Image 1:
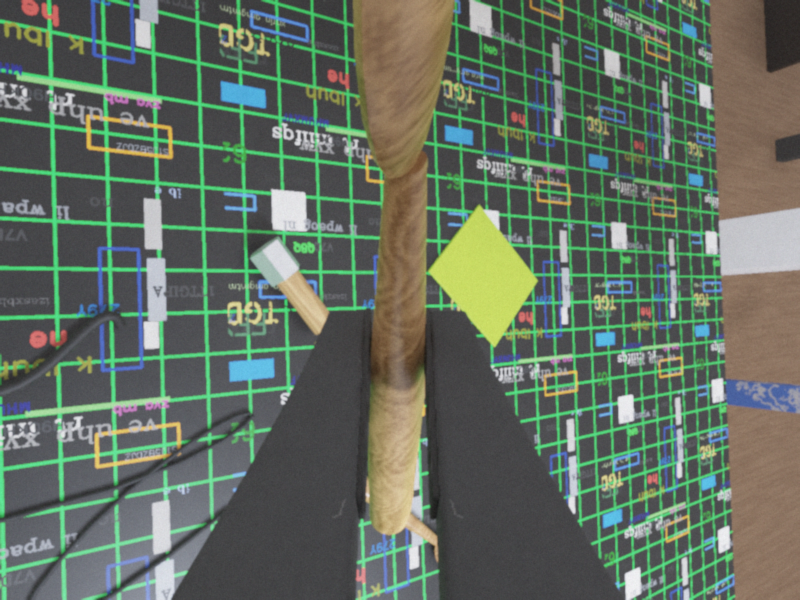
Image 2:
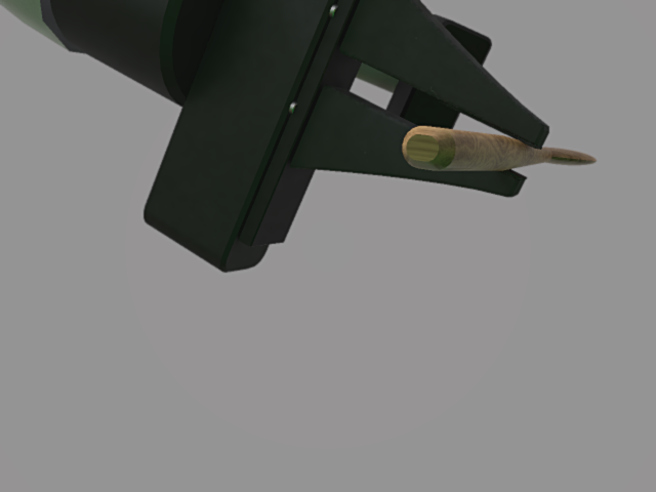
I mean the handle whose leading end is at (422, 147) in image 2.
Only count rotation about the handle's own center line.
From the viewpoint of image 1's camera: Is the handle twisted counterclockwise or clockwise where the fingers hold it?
clockwise
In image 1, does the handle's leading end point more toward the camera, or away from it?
away
